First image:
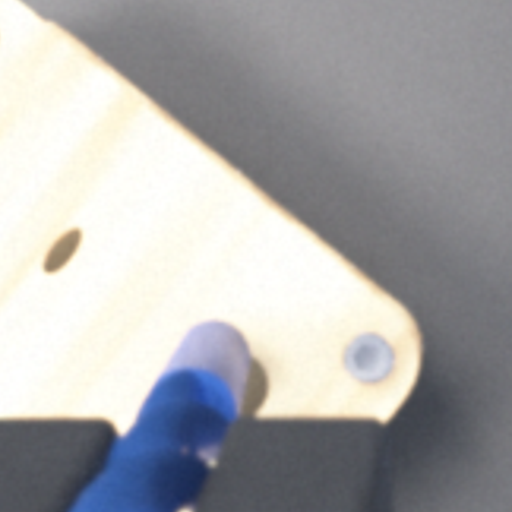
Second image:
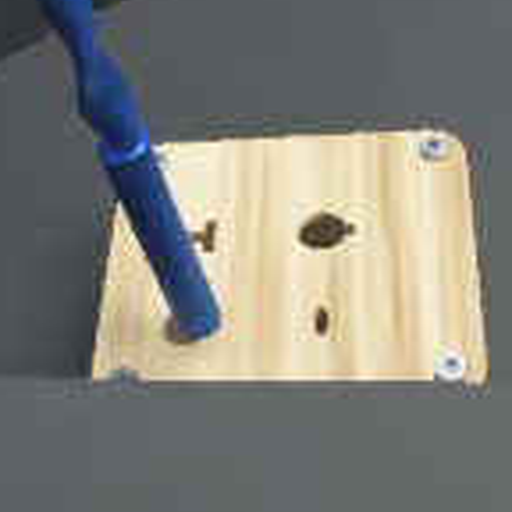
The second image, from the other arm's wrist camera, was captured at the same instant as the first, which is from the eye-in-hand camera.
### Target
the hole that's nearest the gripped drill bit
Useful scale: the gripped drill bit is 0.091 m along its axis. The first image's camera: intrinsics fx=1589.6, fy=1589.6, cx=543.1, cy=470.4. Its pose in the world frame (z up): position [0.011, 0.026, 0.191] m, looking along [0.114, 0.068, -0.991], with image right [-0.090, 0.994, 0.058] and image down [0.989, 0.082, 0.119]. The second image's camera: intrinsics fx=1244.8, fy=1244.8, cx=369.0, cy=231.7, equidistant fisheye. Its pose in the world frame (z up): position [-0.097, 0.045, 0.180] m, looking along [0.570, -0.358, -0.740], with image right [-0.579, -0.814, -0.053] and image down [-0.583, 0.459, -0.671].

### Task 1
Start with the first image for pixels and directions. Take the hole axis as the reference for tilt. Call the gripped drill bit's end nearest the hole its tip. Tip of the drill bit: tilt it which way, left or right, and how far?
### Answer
5° to the right

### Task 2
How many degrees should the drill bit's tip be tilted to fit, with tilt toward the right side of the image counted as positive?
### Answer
5°

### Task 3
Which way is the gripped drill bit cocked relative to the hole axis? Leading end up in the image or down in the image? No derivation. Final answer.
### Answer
up

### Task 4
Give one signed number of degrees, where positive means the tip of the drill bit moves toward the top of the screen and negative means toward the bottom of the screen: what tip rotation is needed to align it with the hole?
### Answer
-4

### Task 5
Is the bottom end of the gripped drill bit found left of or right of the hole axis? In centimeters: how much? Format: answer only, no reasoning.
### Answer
left, 0.13 cm

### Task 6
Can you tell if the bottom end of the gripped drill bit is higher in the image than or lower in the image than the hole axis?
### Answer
higher
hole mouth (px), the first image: [232, 386]
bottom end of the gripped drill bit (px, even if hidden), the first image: [214, 353]
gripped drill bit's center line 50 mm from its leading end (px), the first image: [181, 435]
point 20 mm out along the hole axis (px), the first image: [202, 400]
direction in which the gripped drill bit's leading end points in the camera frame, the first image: [-0.15, -0.19, 0.97]
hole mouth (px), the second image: [185, 326]
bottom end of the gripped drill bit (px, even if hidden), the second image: [202, 324]
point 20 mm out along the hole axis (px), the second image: [163, 243]
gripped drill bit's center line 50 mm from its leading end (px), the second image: [99, 90]
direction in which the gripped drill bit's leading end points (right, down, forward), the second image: [0.17, 0.66, 0.73]
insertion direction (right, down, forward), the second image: [0.05, 0.67, 0.74]
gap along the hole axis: 0.29 cm
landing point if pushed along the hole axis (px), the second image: [204, 335]
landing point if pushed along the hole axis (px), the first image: [218, 351]
